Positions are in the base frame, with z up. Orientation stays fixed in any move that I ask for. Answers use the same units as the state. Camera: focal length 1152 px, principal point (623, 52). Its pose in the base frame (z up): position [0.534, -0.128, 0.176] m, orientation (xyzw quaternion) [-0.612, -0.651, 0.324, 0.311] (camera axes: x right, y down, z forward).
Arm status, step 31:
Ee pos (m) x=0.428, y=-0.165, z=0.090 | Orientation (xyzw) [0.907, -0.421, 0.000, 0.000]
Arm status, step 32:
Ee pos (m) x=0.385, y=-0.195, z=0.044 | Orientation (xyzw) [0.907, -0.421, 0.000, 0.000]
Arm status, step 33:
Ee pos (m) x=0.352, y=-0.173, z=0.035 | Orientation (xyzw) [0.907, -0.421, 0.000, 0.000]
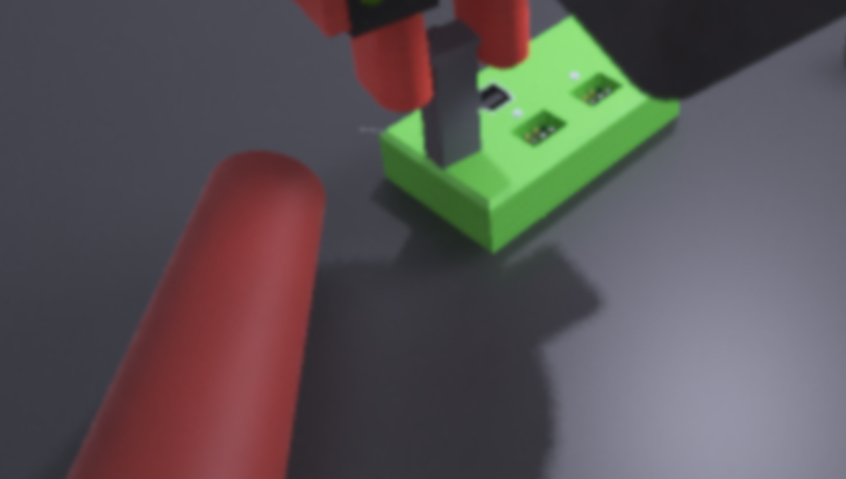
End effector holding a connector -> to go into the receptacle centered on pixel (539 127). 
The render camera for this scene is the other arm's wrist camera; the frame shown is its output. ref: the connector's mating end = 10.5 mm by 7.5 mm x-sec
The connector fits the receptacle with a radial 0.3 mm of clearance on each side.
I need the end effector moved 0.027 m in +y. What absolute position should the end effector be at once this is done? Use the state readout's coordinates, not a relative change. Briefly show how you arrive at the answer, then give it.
Now at x=0.352, y=-0.173, z=0.035
Move by x=0.000, y=0.027, z=0.000
x: 0.352 + 0.000 = 0.352
y: -0.173 + 0.027 = -0.146
z: 0.035 + 0.000 = 0.035
So: x=0.352, y=-0.146, z=0.035

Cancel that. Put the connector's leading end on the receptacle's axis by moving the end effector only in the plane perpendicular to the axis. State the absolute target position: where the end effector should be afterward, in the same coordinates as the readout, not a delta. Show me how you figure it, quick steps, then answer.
Now at x=0.352, y=-0.173, z=0.035
Move by x=-0.009, y=0.017, z=0.000
x: 0.352 - 0.009 = 0.343
y: -0.173 + 0.017 = -0.156
z: 0.035 + 0.000 = 0.035
So: x=0.343, y=-0.156, z=0.035

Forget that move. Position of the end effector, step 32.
x=0.385, y=-0.195, z=0.044
